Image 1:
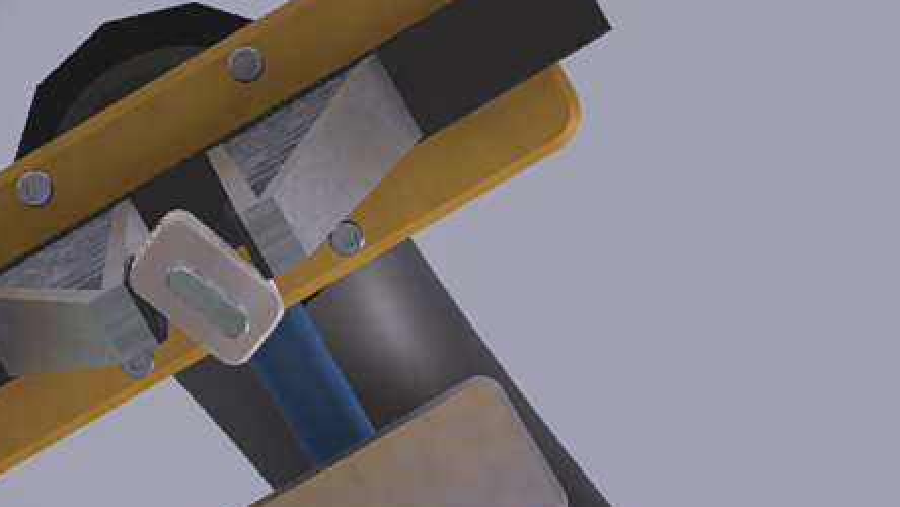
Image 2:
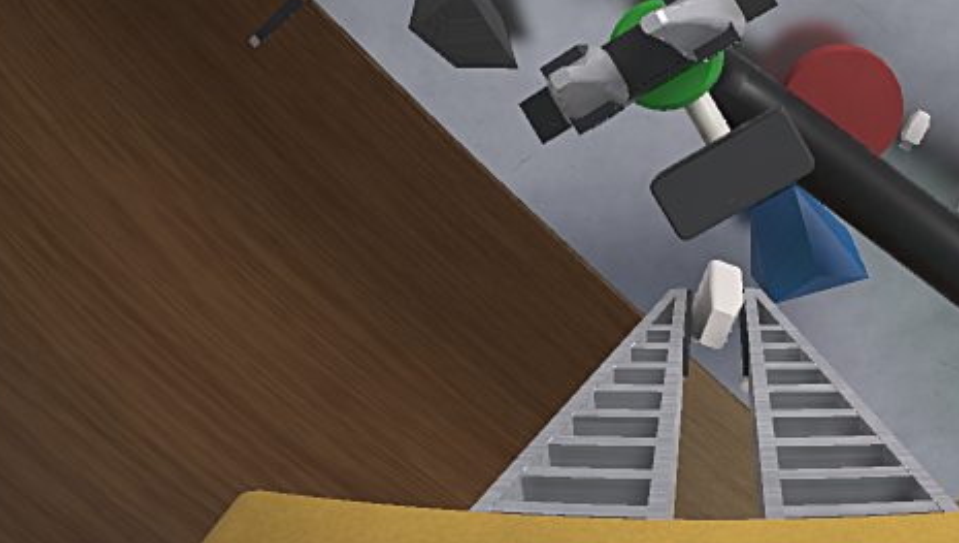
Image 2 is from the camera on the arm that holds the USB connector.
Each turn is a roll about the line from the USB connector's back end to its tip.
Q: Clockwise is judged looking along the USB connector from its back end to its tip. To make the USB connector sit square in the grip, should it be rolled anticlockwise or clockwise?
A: Anticlockwise
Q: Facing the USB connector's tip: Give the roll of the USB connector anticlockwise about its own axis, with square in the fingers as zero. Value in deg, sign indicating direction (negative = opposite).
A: 21
